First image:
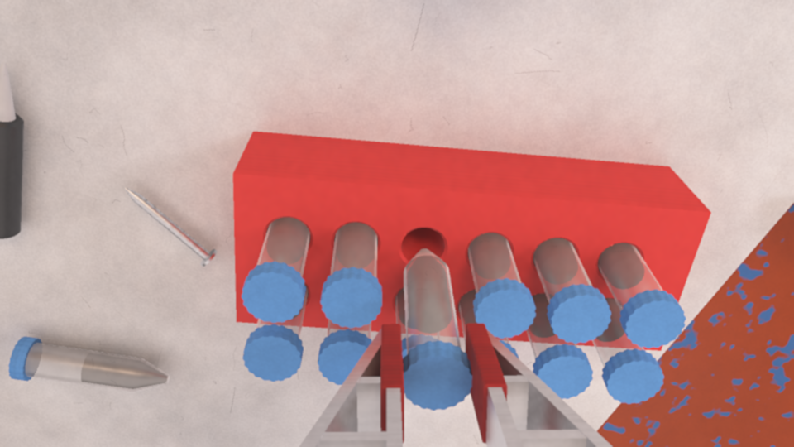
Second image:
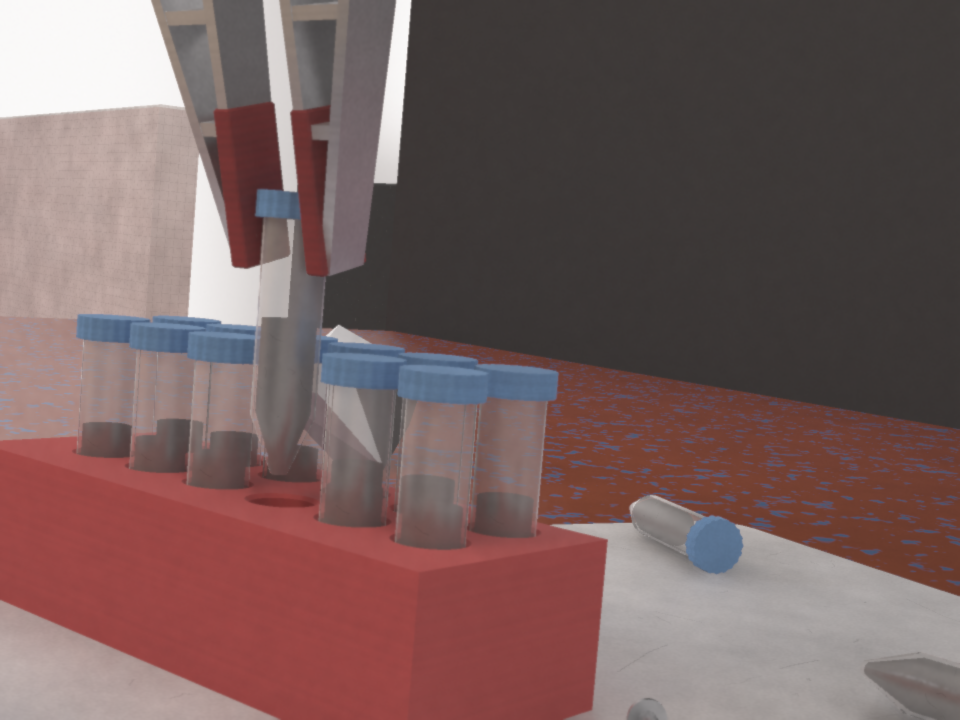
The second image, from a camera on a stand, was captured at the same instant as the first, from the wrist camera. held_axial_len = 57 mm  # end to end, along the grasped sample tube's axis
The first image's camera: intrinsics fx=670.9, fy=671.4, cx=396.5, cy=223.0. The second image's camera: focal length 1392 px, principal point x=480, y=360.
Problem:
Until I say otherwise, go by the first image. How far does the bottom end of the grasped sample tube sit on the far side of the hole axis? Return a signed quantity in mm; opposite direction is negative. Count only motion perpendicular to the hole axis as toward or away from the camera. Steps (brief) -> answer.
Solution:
The first image: leading end at x=424, y=253, hole at x=423, y=248
The second image: leading end at x=278, y=473, hole at x=282, y=500
Let g be the gap along the axis, d the offset away from the first image's camera, and s the offset to the right in the first image
s ≈ 0.2 mm
In the first image it looks 1.6 mm out along the axis: 0.52 g + 0.86 d = 1.6
In the second image it looks 5.4 mm out along the axis: 0.98 g + 0.15 d + 0.11 s = 5.4
Solving: g = 5.7 mm, d = -1.6 mm
So: -1.6
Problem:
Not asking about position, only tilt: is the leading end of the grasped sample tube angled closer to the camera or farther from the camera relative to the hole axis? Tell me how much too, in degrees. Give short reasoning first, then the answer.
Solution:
Leading end at x=424, y=253
50 mm back along its center line: x=435, y=362
If it were straight, that would be at x=435, y=362
The difference has a component of 0.0 px farther from the camera
At about 3.25 px/mm, that's 0.0 / 3.25 = 0.0 mm
Its rear end leans asin(0.0 / 50) = 0° that way
So: 0 deg
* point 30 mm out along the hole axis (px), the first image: x=428, y=304
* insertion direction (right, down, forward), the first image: [-0.02, -0.48, 0.88]
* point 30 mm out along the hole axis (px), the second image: x=292, y=355
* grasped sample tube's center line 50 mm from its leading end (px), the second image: x=296, y=229
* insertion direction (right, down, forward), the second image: [-0.08, 0.99, 0.08]
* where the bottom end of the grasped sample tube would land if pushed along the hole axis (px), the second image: x=276, y=500
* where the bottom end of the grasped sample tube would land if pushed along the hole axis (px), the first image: x=423, y=243
